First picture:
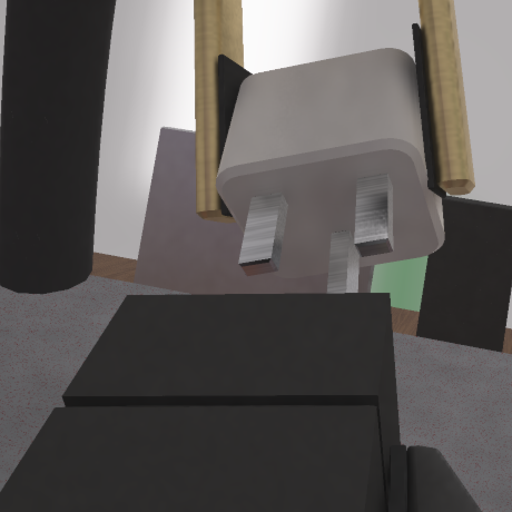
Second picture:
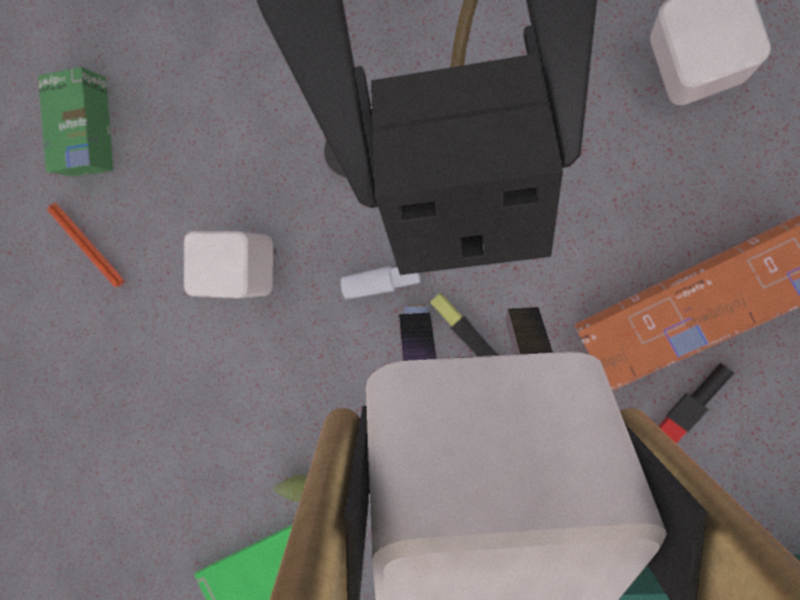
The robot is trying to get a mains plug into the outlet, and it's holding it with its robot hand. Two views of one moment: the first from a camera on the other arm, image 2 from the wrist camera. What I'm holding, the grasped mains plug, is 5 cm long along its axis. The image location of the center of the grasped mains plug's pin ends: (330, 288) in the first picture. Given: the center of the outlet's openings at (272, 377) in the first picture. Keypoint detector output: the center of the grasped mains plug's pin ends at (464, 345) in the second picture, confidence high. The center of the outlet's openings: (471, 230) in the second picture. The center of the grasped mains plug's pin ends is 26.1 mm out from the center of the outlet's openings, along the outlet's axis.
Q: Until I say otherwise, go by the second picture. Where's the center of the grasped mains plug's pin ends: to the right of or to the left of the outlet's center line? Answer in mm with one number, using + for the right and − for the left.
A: -4.5
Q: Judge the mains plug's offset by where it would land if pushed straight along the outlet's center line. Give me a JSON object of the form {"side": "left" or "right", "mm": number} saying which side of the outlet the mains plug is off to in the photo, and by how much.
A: {"side": "left", "mm": 4.5}
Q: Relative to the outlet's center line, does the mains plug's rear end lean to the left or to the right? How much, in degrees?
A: 4 degrees right
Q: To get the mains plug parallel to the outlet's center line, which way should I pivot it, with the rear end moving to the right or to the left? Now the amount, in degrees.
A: 4 degrees left
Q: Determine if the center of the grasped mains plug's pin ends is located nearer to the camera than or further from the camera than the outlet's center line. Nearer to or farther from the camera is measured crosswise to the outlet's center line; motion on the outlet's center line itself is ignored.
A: further
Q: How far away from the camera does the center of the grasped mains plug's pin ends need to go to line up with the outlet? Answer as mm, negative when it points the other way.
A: -4.6
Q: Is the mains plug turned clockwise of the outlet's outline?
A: Yes.
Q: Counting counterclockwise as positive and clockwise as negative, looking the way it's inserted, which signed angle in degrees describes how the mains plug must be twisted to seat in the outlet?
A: 10°
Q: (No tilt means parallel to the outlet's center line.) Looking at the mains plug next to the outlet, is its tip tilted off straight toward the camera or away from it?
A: Its tip is tilted off away from the camera.
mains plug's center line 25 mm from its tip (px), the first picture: (337, 192)
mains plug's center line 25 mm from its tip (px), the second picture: (483, 448)
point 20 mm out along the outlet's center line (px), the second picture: (481, 308)
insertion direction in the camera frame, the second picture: [-0.05, -0.89, 0.46]
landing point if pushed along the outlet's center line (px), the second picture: (453, 243)
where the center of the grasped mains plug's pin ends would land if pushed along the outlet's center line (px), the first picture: (304, 399)
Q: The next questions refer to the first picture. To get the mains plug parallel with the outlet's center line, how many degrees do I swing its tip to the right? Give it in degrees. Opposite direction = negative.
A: -8
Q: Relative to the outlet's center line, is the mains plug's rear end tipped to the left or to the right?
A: left
